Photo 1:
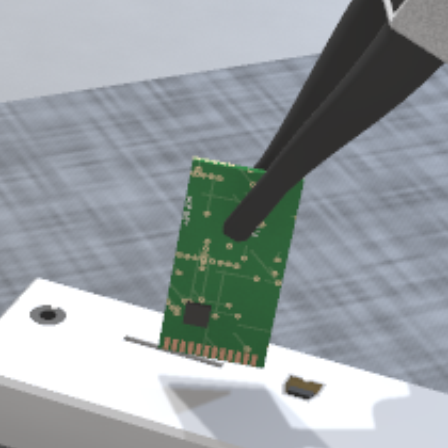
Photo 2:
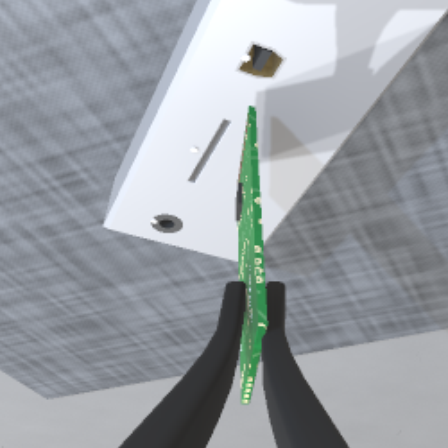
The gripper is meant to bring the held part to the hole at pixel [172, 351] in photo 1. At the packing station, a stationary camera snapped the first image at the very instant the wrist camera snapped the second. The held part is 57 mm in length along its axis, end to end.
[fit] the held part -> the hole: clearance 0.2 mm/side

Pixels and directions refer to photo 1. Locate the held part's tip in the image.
[210, 357]

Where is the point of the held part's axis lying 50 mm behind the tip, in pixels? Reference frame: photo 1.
[243, 194]

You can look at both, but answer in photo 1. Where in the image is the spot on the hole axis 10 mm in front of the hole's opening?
[174, 318]

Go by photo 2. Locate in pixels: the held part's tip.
[245, 147]

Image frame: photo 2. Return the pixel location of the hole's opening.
[208, 153]

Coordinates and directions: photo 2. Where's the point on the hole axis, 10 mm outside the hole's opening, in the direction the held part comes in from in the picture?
[204, 183]

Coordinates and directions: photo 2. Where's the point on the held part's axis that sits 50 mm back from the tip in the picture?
[252, 330]

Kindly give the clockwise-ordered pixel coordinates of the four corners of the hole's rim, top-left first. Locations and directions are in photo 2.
[224, 119], [231, 122], [194, 183], [188, 181]

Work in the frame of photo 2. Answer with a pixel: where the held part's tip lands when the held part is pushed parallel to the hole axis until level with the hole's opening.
[247, 130]

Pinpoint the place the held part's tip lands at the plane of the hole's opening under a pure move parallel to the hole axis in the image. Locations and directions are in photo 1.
[209, 375]

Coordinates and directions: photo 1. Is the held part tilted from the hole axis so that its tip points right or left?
Left

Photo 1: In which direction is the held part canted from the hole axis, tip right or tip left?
Left

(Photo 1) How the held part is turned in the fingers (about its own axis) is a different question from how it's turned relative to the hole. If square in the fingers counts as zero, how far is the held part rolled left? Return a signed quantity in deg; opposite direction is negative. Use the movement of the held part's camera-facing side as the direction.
+9

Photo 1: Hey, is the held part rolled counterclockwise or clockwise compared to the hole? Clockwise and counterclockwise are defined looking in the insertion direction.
Counterclockwise

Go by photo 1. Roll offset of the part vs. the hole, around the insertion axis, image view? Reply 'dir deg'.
ccw 16

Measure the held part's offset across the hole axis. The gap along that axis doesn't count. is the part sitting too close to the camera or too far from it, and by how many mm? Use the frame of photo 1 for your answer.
too close to the camera, 10 mm

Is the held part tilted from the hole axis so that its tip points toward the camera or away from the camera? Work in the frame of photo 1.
Away

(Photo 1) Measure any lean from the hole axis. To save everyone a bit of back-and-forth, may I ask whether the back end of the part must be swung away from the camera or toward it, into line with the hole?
Away

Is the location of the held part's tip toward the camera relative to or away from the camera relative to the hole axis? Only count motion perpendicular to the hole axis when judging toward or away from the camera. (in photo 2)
Toward

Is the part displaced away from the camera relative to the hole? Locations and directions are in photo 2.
No
